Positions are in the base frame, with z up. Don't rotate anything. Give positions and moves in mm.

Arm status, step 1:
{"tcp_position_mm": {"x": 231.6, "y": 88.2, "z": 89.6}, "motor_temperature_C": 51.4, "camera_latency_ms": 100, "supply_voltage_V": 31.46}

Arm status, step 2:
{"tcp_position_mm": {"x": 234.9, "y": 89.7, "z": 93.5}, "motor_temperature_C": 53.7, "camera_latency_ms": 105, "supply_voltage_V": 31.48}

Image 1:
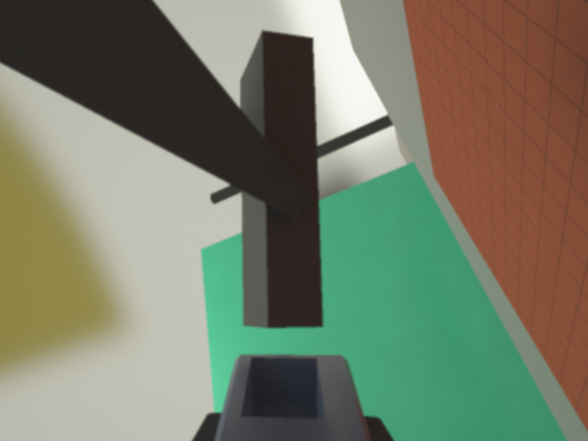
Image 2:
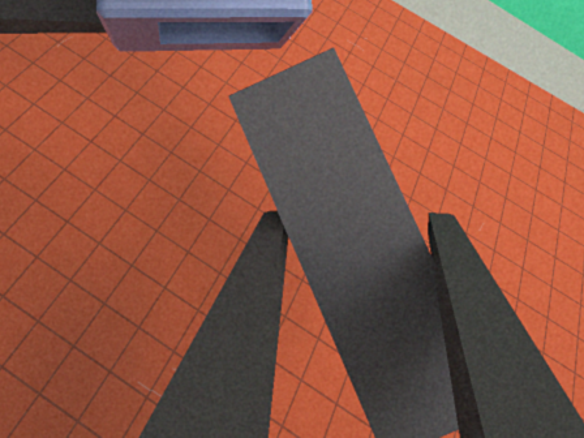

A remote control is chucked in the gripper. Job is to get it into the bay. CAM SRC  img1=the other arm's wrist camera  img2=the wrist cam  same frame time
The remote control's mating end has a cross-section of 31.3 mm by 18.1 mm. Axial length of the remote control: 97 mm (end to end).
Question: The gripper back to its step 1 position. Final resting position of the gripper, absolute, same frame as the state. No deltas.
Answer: {"x": 231.6, "y": 88.2, "z": 89.6}
